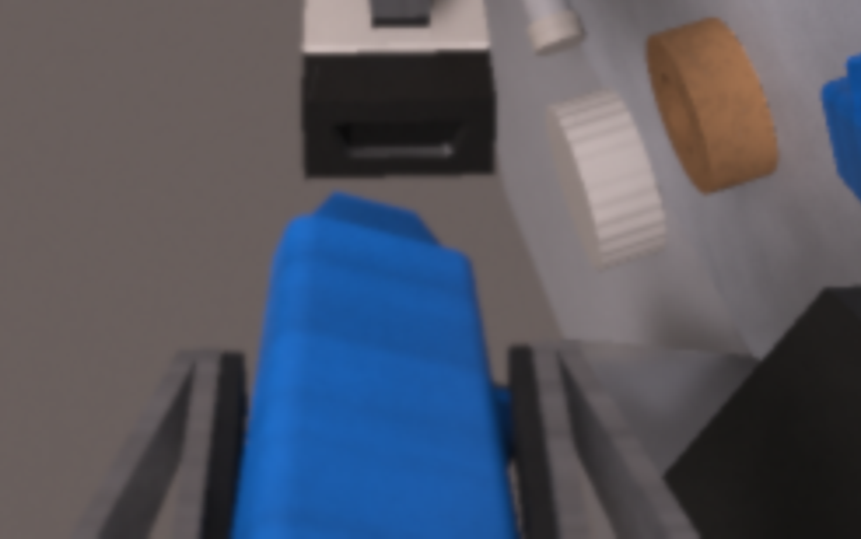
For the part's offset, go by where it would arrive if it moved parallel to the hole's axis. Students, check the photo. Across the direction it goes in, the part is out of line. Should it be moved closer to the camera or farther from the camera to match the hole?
Farther
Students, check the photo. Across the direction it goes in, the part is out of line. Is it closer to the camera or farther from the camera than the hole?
Closer
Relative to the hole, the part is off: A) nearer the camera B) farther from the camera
A
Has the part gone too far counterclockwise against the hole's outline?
No
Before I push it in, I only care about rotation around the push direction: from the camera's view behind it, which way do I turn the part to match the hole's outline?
Counterclockwise
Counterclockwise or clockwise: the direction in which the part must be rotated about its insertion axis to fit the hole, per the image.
counterclockwise
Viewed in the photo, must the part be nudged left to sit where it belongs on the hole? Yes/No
No
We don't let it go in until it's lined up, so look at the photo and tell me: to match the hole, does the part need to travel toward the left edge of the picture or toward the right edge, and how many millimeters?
Toward the right edge, 2.7 mm
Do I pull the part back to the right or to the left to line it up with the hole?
right
